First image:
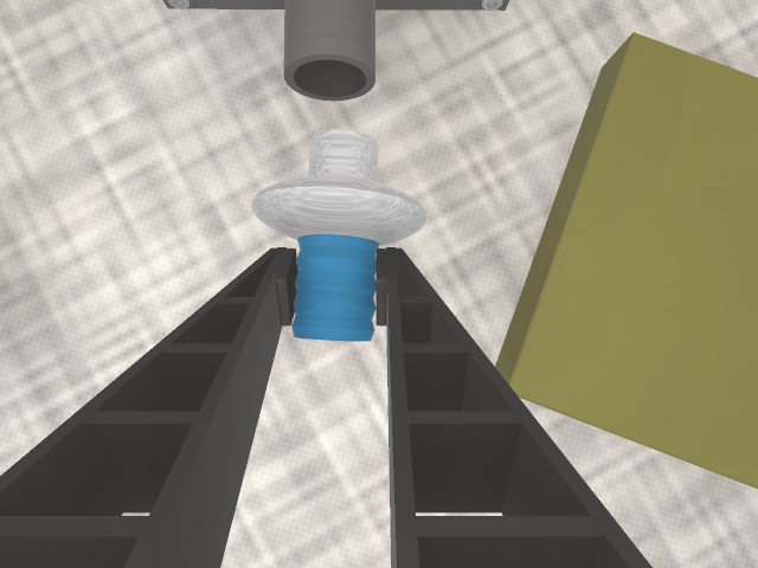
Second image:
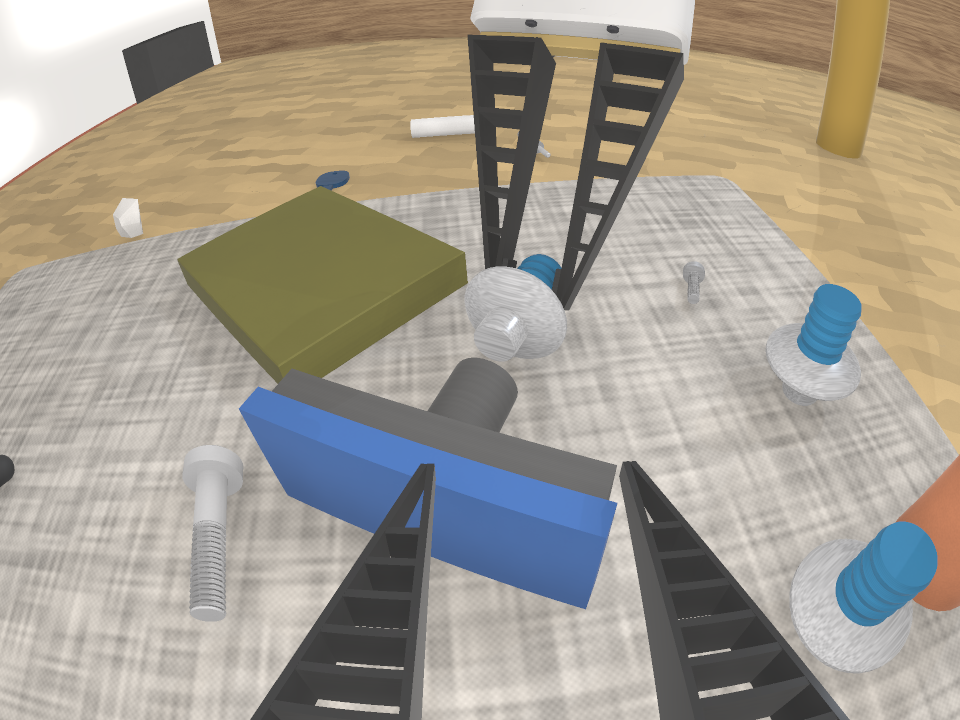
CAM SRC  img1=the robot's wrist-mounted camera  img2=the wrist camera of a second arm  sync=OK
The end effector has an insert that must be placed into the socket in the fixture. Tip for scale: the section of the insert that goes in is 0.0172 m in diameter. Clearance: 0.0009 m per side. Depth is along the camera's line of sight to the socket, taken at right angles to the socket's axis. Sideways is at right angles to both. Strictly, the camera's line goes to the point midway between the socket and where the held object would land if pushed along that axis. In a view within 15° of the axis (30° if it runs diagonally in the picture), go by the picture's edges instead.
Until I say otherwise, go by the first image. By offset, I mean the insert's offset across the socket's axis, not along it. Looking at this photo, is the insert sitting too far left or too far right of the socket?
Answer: It's sitting too far right.
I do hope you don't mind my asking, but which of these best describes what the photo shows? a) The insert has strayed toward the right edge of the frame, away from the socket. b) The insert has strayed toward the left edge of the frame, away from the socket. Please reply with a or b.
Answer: a
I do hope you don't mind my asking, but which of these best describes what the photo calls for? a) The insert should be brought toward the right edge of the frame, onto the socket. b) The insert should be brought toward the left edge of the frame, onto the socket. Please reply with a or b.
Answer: b
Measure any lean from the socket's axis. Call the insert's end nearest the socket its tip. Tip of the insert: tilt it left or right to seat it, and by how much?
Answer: Left by 3°
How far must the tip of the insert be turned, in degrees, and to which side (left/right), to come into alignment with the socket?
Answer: 3 degrees, left
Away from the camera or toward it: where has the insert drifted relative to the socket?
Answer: Toward it
